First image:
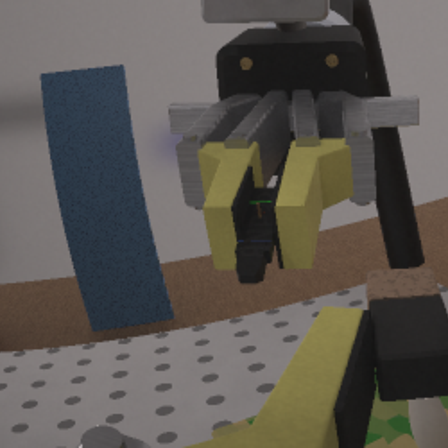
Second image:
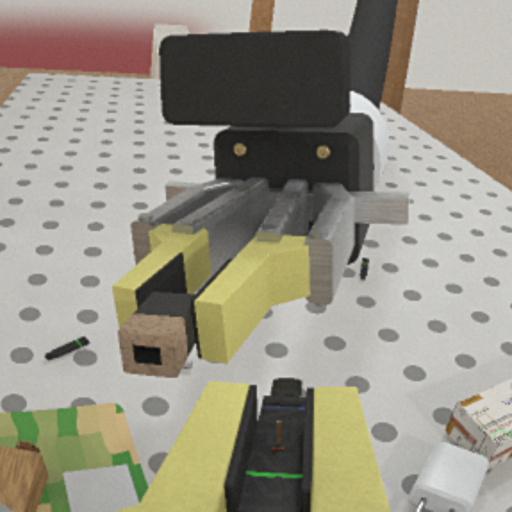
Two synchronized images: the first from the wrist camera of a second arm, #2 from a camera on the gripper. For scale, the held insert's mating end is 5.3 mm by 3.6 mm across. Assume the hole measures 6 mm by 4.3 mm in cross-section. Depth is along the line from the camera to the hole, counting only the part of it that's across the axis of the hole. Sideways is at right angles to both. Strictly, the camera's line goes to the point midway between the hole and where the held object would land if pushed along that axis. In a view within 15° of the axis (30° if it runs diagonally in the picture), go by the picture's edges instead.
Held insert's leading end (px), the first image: [247, 280]
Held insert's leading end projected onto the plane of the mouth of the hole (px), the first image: [243, 297]
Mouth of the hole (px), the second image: [147, 355]
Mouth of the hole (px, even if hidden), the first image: [399, 290]
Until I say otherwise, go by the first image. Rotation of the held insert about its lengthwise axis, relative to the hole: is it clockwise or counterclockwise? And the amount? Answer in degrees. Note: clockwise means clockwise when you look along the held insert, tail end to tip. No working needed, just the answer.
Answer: 2° clockwise
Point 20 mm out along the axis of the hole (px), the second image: [112, 405]
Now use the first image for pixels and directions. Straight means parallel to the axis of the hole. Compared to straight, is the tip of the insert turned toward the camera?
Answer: No
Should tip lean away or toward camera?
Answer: toward
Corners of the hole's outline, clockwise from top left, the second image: [132, 344], [159, 347], [162, 365], [134, 362]
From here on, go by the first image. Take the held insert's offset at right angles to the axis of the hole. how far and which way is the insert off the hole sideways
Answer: 29 mm left
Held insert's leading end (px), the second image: [288, 382]
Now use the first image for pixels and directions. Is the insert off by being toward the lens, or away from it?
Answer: Away from the lens, 4 mm.
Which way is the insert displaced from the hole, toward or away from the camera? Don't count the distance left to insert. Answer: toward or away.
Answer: away
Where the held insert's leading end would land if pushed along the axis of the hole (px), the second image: [290, 367]
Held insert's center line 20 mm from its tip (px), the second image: [280, 442]
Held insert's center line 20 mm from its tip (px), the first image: [259, 229]
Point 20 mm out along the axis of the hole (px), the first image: [388, 238]
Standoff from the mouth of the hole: 6 mm
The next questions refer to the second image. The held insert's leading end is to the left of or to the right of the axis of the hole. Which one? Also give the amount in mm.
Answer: 27 mm right
